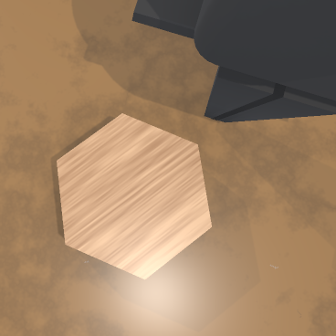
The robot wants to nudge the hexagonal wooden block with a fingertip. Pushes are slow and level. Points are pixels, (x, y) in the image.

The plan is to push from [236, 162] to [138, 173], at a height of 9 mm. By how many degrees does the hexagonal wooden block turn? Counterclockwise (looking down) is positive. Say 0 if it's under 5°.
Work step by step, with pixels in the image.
In the image, it goes mostly left.
The center of mass is at [130, 195].
The push's line passes above the center of mass.
Pushing left, above the center of mass, turns it counterclockwise.
Answer: 18
